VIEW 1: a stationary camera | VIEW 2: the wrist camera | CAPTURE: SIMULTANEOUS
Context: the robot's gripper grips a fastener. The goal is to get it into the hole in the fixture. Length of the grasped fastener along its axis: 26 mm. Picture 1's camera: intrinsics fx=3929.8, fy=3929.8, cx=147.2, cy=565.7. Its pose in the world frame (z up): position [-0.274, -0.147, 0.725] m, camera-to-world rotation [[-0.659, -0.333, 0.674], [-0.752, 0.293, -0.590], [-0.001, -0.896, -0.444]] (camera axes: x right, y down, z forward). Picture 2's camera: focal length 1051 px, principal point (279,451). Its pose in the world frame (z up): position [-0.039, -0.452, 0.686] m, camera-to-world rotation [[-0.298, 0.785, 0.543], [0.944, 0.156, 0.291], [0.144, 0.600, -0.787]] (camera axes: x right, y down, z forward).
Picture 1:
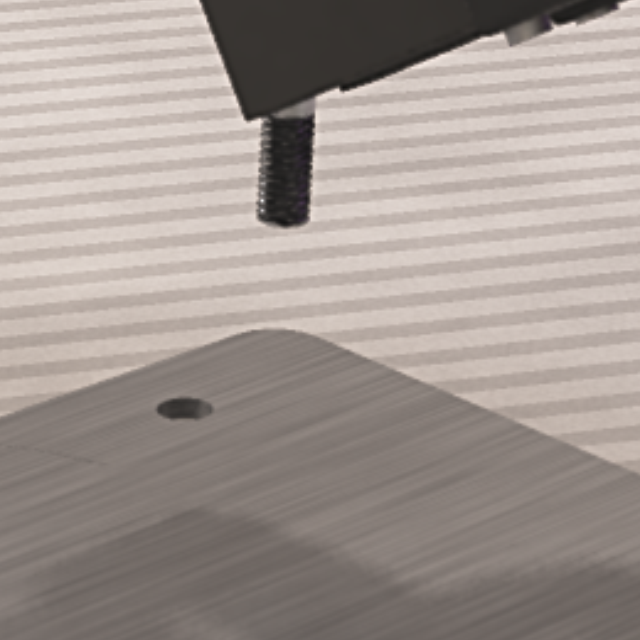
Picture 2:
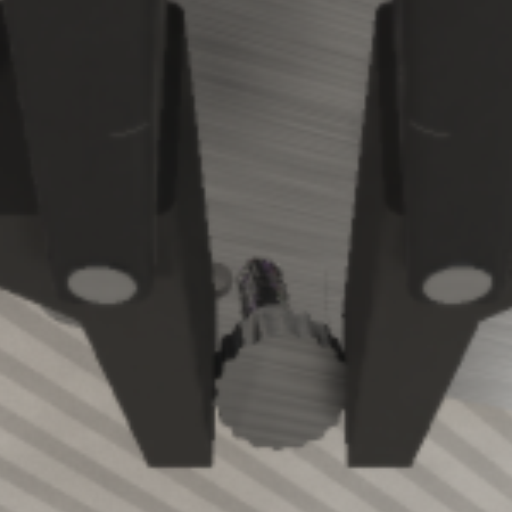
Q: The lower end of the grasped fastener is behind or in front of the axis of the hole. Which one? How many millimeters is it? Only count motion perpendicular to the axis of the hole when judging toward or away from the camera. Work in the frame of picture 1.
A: In front, 11 mm
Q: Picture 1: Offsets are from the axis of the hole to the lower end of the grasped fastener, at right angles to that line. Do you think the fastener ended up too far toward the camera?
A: Yes
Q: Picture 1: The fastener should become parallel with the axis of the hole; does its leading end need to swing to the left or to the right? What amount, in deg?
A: Right, 2 degrees
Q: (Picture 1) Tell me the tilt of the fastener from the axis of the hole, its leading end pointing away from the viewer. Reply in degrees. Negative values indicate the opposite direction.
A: -1
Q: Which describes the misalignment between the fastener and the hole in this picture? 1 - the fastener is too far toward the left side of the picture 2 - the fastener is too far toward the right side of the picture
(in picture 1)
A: 2
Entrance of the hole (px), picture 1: (184,409)
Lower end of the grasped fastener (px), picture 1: (282,219)
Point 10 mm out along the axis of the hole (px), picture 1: (185,328)
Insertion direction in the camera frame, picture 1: [0.00, 0.90, 0.44]
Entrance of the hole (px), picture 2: (212,281)
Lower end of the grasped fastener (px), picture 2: (259,277)
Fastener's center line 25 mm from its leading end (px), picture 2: (281,387)
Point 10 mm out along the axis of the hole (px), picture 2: (218,313)
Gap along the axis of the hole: 27 mm
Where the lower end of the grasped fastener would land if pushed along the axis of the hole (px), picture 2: (235,188)
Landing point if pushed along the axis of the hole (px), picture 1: (279,449)
